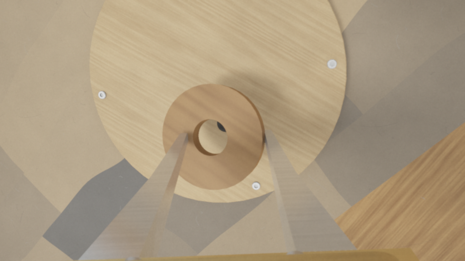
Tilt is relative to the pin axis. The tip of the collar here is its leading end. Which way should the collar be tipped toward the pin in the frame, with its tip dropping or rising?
rising
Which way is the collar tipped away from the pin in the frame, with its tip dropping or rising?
dropping
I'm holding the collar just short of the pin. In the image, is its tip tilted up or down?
Down
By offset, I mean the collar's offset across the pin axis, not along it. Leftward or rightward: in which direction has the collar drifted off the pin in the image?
Leftward
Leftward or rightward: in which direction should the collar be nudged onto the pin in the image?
Rightward
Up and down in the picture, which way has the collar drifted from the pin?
Down
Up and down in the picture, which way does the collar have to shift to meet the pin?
Up
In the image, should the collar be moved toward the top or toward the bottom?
Top
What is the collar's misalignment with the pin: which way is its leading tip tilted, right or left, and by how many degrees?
Right, 5.8 degrees
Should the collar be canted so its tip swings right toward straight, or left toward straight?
Left
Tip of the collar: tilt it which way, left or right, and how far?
5.8° to the left
